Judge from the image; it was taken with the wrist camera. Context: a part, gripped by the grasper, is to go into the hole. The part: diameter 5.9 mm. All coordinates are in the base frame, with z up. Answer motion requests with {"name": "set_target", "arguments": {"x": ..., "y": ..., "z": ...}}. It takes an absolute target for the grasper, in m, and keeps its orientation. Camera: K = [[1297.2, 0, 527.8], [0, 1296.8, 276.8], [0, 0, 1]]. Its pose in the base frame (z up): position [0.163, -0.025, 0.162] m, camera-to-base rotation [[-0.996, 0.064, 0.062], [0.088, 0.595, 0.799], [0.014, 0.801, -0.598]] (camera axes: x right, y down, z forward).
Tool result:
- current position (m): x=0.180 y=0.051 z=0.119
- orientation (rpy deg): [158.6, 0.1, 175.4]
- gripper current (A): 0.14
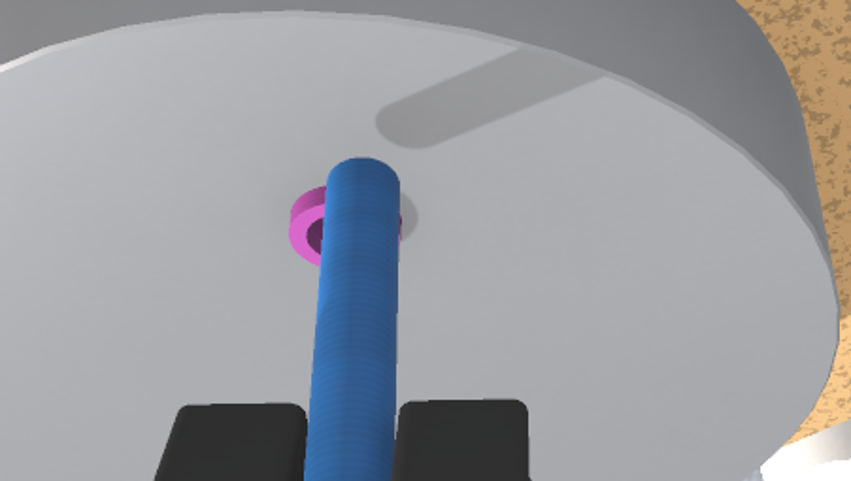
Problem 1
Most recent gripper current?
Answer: 0.14 A
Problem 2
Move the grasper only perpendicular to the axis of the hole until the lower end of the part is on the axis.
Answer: {"name": "set_target", "arguments": {"x": 0.184, "y": 0.061, "z": 0.119}}
